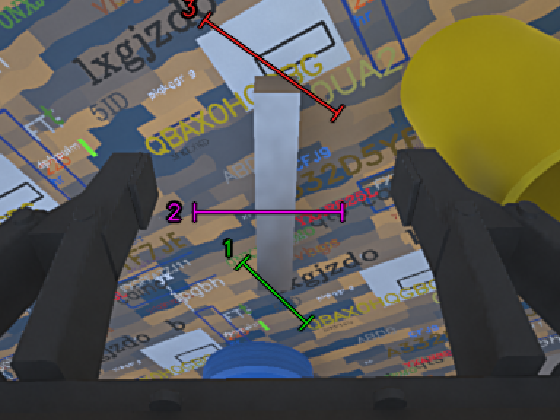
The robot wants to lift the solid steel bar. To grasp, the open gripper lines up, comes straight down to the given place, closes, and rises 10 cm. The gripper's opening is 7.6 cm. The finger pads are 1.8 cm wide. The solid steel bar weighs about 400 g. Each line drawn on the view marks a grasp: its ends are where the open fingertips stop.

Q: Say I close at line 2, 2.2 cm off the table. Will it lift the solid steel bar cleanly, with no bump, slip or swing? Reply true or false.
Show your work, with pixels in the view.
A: Open fingertips: (194, 212) and (342, 212)
Way in: clear.
Between the pads: nothing. They close 0.4 cm short of it.
Answer: false
